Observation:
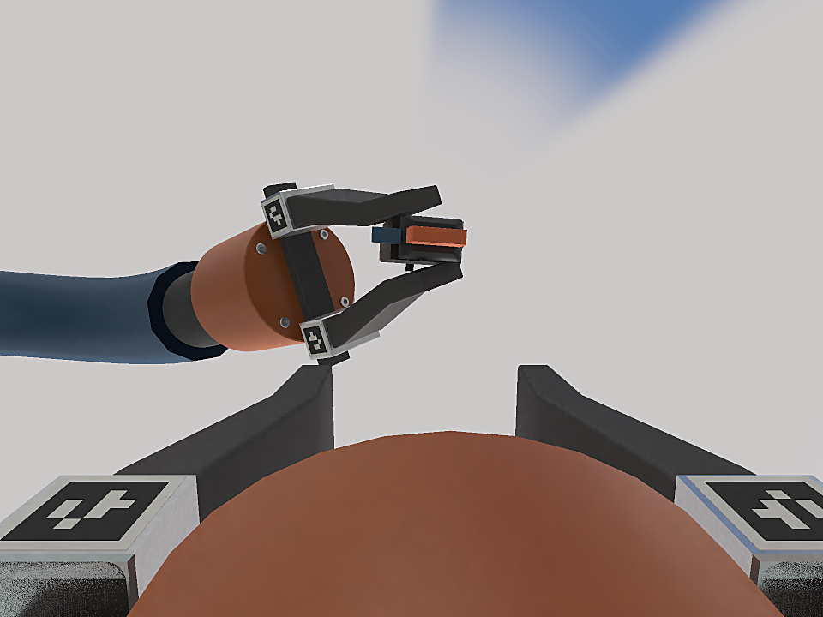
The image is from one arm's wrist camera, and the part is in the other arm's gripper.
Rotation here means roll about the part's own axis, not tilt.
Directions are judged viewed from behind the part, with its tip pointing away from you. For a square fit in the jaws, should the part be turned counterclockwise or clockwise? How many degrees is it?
20° clockwise
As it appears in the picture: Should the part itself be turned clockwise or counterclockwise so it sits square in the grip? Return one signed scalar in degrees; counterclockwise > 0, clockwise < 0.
20
